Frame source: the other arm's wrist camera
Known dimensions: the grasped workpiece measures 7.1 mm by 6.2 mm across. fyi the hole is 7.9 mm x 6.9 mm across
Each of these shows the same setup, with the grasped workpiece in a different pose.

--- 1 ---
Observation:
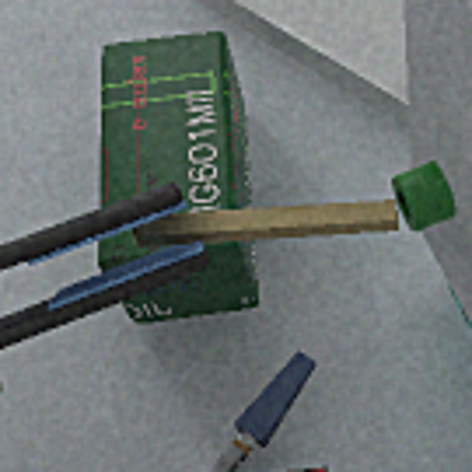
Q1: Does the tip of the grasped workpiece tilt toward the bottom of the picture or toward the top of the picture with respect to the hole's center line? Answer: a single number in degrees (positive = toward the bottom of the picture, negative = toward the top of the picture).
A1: 18.0
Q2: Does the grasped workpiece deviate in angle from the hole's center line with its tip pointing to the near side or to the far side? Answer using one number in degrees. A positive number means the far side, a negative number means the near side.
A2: -9.8
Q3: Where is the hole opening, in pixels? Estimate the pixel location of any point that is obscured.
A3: [403, 204]
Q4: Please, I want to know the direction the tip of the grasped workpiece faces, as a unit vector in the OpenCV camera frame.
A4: [1.00, -0.07, 0.06]

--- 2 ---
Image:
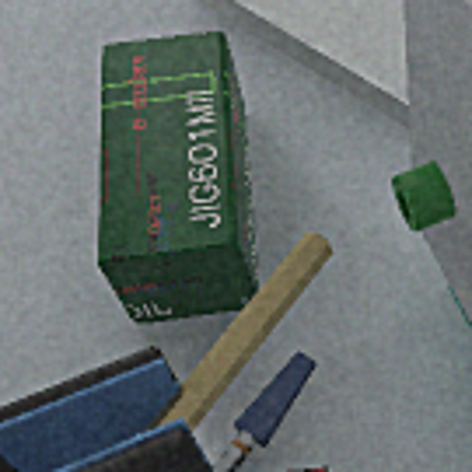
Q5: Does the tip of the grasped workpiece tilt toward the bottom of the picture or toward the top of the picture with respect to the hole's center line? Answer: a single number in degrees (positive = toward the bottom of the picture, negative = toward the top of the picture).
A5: -27.1
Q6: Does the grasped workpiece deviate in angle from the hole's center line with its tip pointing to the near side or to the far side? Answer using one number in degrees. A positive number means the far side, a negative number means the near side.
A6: 19.8
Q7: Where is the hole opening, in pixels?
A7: [403, 204]
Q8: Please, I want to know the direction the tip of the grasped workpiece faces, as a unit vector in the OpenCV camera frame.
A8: [0.52, -0.73, 0.45]

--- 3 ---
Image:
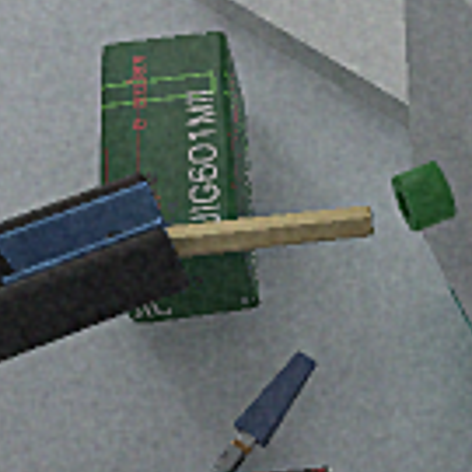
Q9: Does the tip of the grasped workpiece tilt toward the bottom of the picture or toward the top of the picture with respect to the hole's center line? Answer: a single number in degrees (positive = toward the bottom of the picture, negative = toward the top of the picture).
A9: 15.4
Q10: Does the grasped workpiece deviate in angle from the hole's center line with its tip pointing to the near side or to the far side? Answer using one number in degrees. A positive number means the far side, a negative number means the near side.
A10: -8.2
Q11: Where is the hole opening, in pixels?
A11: [403, 204]
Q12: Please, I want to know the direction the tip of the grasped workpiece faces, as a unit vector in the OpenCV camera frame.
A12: [0.99, -0.11, 0.08]

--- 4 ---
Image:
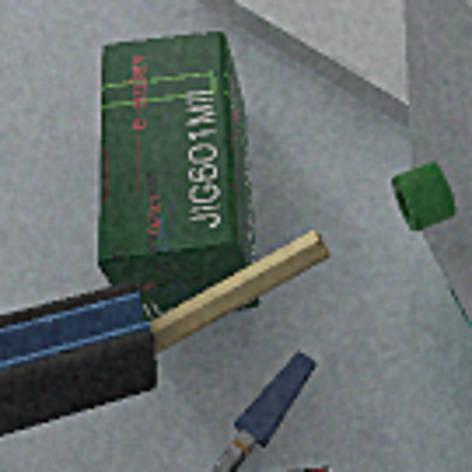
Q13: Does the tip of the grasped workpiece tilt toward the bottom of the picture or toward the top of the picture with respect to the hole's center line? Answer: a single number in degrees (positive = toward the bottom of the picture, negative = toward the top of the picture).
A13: -7.8
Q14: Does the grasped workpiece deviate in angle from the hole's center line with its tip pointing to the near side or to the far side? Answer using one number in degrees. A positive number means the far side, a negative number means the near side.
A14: -13.7
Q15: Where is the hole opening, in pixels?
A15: [403, 204]
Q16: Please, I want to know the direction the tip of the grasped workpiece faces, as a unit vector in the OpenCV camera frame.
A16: [0.87, -0.49, -0.03]

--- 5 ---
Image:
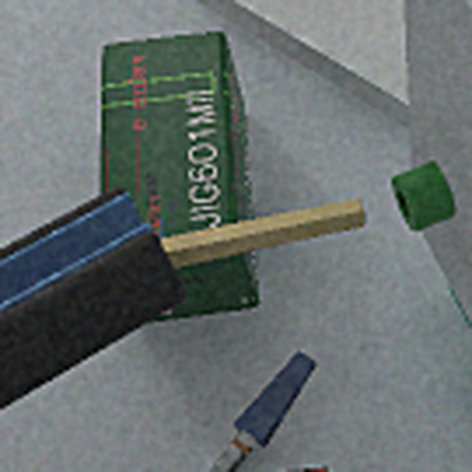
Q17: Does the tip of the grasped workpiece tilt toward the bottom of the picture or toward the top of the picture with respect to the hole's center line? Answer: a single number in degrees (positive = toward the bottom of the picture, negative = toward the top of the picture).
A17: 9.2
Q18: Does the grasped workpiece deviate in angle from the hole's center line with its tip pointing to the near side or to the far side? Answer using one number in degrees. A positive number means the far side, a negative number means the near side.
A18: 3.4
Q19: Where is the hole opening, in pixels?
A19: [403, 204]
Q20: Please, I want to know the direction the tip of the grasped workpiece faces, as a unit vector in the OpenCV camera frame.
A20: [0.94, -0.22, 0.28]

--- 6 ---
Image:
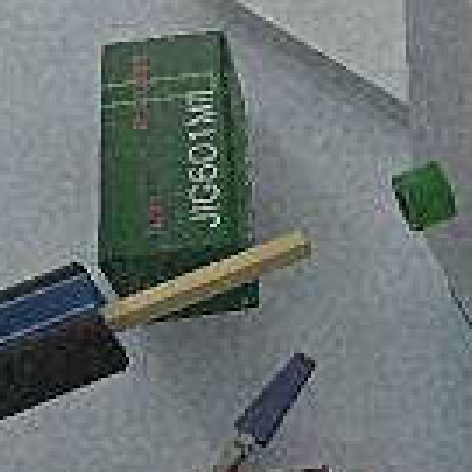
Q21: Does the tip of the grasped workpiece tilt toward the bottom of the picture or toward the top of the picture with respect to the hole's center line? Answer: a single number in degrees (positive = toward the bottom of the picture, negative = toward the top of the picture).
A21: 0.0
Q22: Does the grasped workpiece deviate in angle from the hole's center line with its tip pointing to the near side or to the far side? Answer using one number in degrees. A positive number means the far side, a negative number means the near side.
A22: 0.0
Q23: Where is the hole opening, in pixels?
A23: [403, 204]
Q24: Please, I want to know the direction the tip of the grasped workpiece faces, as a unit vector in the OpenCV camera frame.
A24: [0.90, -0.37, 0.21]

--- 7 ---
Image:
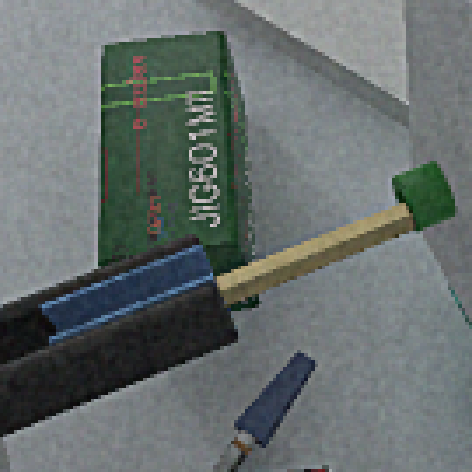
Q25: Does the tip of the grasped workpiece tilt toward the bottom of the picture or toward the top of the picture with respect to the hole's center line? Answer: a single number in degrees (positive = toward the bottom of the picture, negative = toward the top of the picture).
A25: -0.3
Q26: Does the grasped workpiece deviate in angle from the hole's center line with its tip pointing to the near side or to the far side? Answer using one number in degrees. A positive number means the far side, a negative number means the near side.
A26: 1.0
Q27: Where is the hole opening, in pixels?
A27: [403, 204]
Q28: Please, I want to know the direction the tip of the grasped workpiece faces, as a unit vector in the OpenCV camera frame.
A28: [0.90, -0.37, 0.23]
